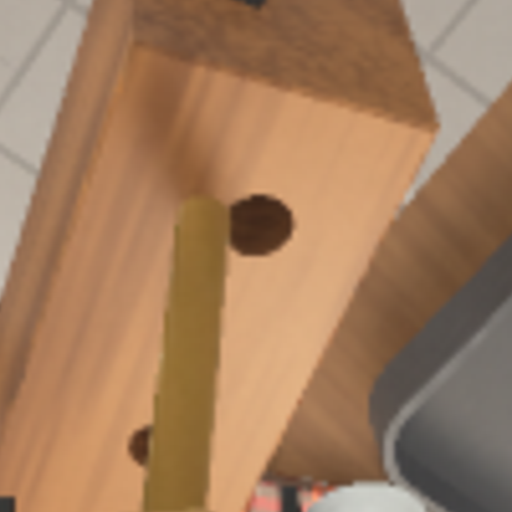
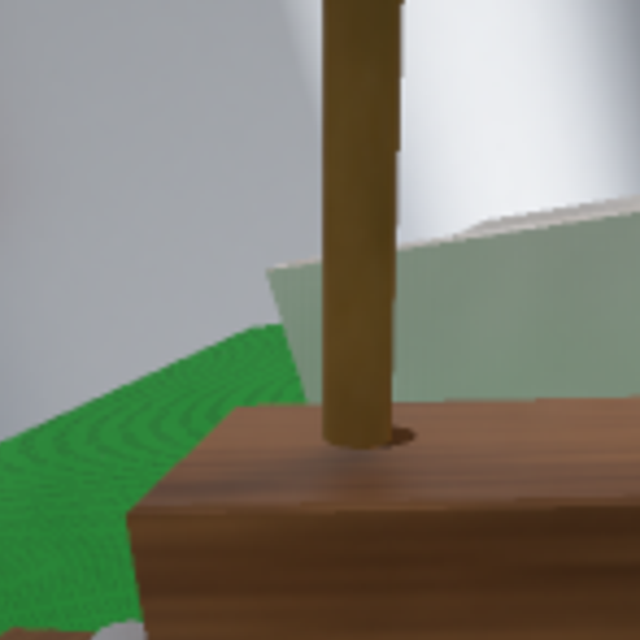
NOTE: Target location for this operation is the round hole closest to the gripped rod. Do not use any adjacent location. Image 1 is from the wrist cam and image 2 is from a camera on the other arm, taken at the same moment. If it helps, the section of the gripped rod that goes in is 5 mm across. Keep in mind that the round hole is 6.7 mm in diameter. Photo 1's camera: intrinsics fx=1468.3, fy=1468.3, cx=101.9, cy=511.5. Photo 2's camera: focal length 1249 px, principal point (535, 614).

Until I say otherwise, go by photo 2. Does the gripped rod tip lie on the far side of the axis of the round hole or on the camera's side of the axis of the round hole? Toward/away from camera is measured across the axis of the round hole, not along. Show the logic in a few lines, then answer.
Photo 2: tip at (356, 437), round hole at (373, 437)
Photo 1: tip at (203, 218), round hole at (257, 226)
Let g be the gap along the axis, d the offset away from photo 2's camera, and s the offset to the right in photo 2
s ≈ -1.2 mm
In photo 2 it looks 0.1 mm out along the axis: 0.97 g + 0.26 d = 0.1
In photo 1 it looks -4.7 mm across the axis (right is positive): 0.96 d - 0.29 s = -4.7
Solving: g = 1.5 mm, d = -5.3 mm
=> camera's side
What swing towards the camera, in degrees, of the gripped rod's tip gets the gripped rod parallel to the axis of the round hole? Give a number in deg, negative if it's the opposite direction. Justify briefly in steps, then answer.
If it were straight, the gripped rod would be seen about 75° from end-on
It's seen about 70° from end-on
Its rear end leans 75 - 70 = 5° towards the camera, so its tip points away from the camera
=> 5
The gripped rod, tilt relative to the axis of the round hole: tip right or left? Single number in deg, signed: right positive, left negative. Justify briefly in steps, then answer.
Tip at (356, 437)
20 mm back along its center line: (361, 148)
If it were straight, that would be at (330, 145)
The difference has a component of 30.6 px right
At about 15.29 px/mm, that's 30.6 / 15.29 = 2.0 mm
Its rear end leans asin(2.0 / 20) = 6° that way, so its tip points left
=> -6
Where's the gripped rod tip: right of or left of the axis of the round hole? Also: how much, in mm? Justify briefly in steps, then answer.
Tip at (356, 437), round hole at (373, 437)
Gap along the axis ≈ 1.5 mm
Pushed straight in, it lands at (358, 456)
Its miss has a component of 16.3 px left
Scale that way ≈ 13.39 px/mm
Offset = 16.3 / 13.39 = 1.2 mm
=> left, 1.2 mm
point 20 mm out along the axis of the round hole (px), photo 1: (274, 361)
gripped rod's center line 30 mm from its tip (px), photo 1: (179, 459)
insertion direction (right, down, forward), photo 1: [0.01, -0.70, 0.72]
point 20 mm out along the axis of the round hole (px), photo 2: (349, 164)
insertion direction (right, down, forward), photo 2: [0.03, 0.92, 0.40]
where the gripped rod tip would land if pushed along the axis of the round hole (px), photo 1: (203, 209)
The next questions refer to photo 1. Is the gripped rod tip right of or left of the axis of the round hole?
left
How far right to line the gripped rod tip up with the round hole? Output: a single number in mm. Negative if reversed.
4.8
